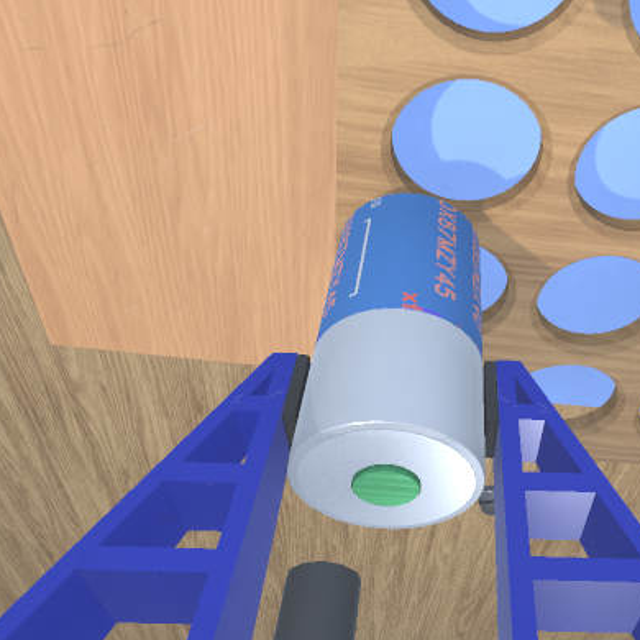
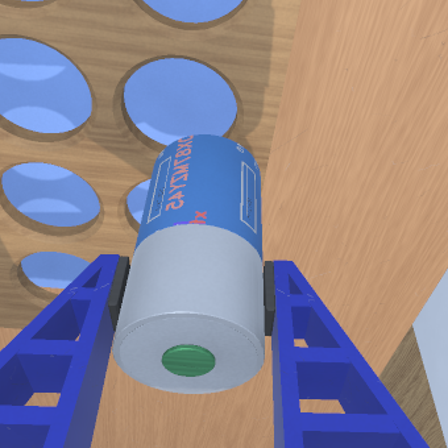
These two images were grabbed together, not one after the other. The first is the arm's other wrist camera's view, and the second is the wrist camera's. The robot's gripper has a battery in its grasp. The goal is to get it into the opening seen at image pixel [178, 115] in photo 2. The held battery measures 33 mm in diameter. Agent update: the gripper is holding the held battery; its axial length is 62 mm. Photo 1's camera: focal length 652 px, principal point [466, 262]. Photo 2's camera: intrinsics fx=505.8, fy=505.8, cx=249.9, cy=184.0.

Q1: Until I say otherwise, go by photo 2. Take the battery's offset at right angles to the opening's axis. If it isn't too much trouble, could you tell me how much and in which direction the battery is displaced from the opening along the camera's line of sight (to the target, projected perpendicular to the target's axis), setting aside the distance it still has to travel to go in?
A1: 17.6 mm away from the camera
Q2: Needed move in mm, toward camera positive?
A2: 17.6 mm
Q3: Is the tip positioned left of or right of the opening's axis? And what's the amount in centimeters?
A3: 1.10 cm right
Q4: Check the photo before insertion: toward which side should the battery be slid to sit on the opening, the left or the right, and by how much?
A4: The left, 11.0 mm
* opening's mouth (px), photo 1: [444, 293]
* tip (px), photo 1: [410, 249]
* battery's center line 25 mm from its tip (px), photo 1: [402, 325]
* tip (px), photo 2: [207, 177]
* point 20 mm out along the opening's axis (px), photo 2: [170, 157]
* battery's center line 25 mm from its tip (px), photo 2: [201, 236]
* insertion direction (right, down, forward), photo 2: [0.00, -0.65, 0.76]
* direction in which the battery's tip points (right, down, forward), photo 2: [0.00, -0.65, 0.76]
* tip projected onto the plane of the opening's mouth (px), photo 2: [208, 167]
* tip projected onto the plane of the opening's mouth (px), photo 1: [411, 235]
